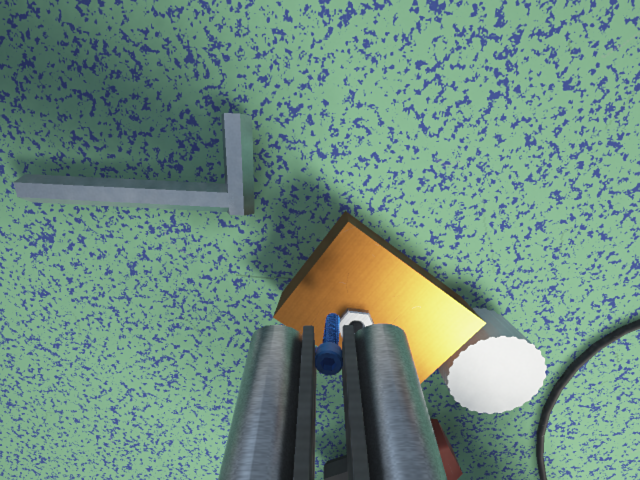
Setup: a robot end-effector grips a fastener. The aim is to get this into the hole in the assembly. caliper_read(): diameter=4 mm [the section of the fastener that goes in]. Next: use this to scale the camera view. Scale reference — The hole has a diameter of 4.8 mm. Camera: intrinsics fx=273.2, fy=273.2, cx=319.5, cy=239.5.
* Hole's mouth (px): (356, 328)
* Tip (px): (332, 319)
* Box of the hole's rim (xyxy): [348, 321, 363, 334]
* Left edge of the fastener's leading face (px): (325, 319)
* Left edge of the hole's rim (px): (348, 328)
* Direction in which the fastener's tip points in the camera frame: [0.10, -0.22, 0.97]
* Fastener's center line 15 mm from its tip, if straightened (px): (333, 356)
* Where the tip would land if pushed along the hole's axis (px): (332, 306)
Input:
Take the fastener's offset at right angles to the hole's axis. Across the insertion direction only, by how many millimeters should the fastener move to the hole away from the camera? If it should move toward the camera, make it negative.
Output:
+8.1 mm
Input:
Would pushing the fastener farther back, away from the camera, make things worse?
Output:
No
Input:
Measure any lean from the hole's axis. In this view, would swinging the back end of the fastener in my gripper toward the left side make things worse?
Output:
Yes
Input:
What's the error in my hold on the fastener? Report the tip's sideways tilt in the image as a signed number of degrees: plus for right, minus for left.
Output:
3°
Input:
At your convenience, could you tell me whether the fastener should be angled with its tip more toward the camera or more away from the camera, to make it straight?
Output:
Toward
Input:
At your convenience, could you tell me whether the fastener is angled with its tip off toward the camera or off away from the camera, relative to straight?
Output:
Away
